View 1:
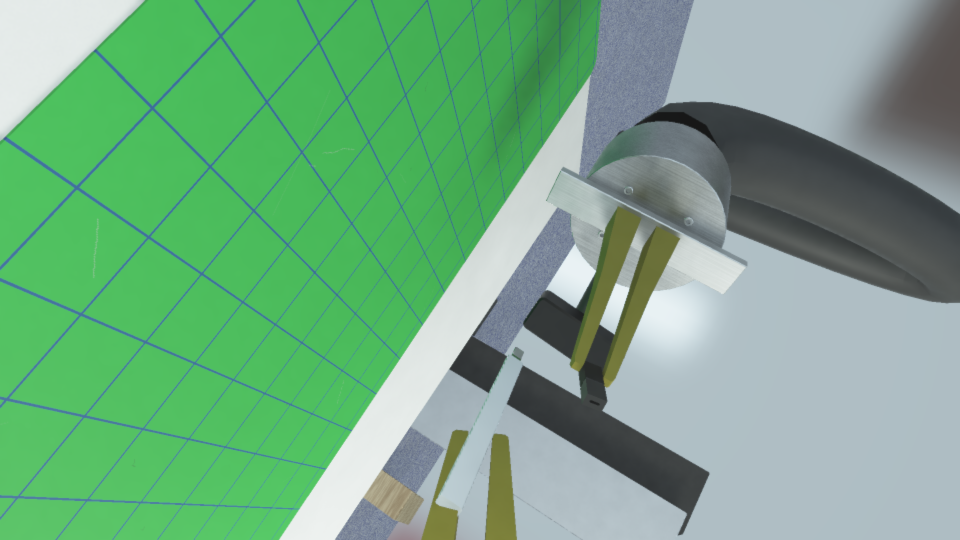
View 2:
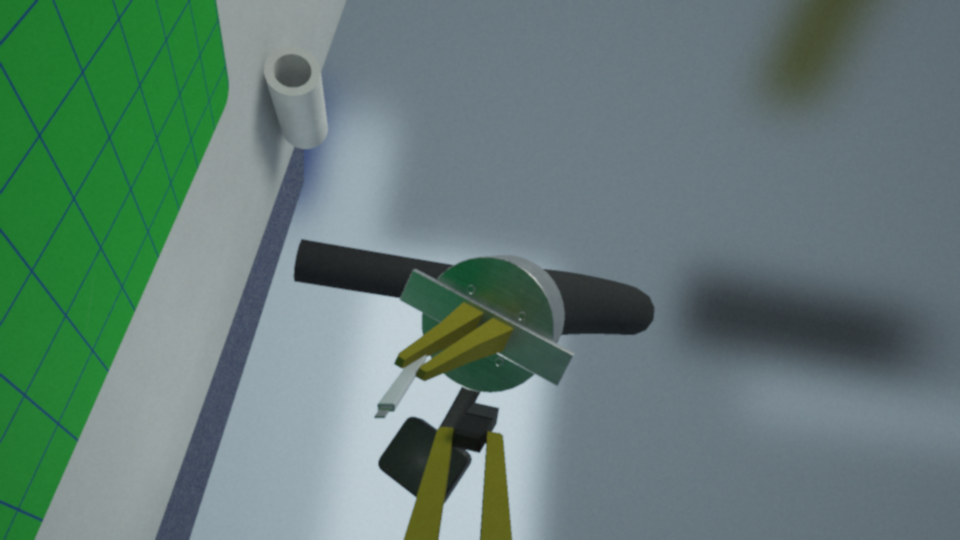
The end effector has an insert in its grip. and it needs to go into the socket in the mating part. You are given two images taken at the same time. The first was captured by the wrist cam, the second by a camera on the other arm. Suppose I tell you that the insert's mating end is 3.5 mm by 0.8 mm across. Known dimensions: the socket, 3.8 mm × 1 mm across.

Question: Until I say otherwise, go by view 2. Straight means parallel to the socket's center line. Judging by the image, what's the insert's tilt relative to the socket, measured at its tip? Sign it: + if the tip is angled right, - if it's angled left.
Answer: 9°
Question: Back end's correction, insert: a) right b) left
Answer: a
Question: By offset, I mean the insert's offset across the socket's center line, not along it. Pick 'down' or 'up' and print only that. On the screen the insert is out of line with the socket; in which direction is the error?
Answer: down
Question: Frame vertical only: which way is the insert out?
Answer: Toward the bottom
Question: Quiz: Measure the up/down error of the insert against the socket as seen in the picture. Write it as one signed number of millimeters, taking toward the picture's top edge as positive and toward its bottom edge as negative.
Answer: -3.5 mm
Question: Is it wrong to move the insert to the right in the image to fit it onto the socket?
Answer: No
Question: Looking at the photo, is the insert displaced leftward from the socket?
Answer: Yes
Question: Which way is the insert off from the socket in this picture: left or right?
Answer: left
